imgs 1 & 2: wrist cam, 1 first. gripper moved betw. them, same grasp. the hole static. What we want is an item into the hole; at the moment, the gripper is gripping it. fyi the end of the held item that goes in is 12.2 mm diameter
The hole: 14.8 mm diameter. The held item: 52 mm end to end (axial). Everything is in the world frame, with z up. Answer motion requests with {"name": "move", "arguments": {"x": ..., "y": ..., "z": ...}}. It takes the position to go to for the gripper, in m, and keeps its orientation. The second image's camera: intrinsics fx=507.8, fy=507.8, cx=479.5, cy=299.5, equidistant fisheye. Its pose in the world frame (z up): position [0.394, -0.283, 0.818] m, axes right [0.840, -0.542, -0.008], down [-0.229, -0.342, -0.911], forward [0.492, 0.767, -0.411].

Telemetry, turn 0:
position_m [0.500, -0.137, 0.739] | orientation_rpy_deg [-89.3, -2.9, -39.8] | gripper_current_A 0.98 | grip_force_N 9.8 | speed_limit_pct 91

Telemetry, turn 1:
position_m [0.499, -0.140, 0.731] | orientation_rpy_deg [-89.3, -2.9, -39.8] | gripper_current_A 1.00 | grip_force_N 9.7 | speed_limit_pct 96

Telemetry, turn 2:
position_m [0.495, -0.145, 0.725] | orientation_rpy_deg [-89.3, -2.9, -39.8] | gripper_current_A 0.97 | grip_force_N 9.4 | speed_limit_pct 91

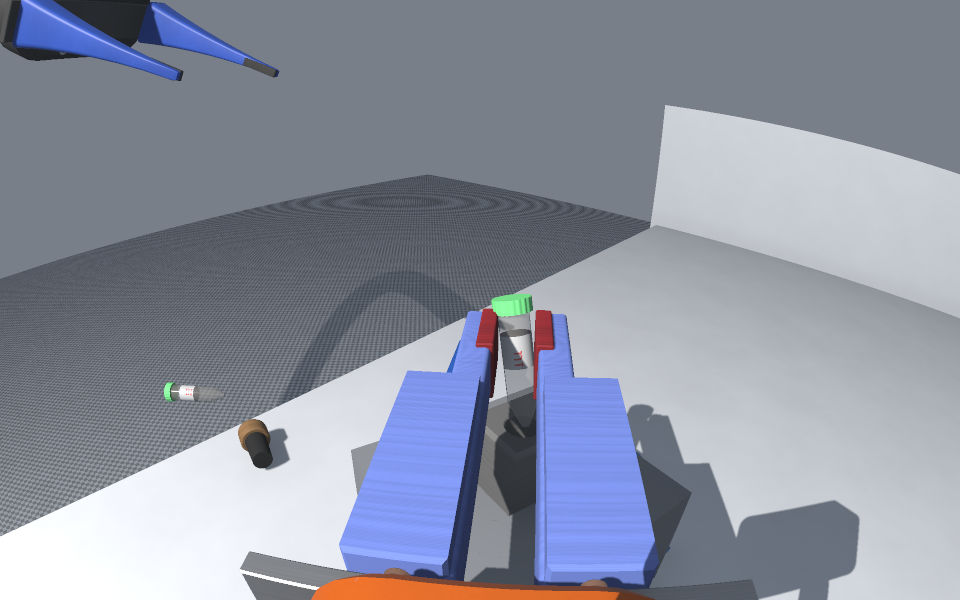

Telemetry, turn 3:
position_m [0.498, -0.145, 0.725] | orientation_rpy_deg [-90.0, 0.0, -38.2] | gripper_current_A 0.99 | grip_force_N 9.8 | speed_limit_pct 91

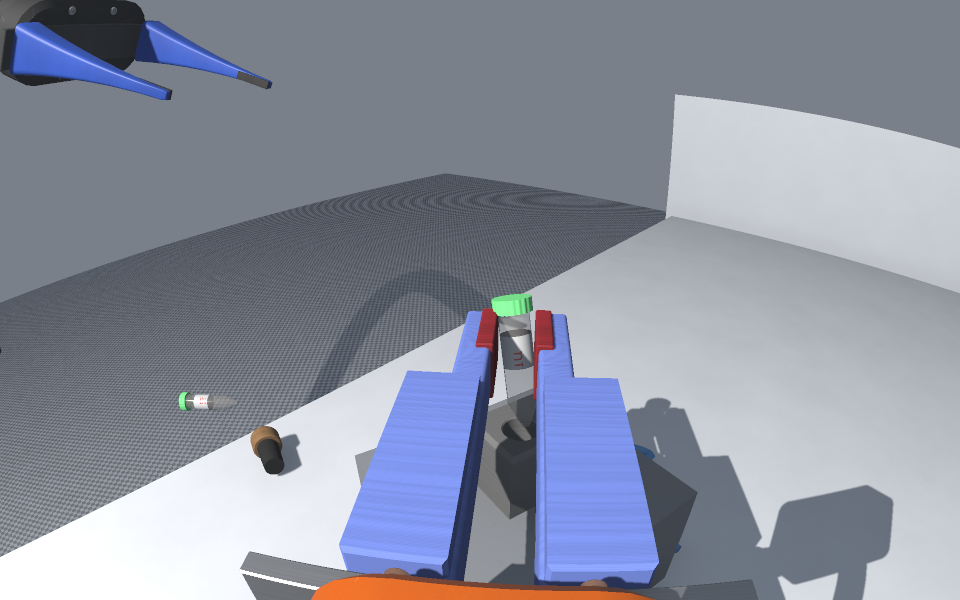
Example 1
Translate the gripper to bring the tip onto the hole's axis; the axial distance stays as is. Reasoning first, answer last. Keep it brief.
Now at [0.498, -0.145, 0.725]
Move by [-0.001, 0.001, 0.000]
x: 0.498 - 0.001 = 0.497
y: -0.145 + 0.001 = -0.144
z: 0.725 + 0.000 = 0.725
Answer: {"name": "move", "arguments": {"x": 0.497, "y": -0.144, "z": 0.725}}
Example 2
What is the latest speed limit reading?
91%
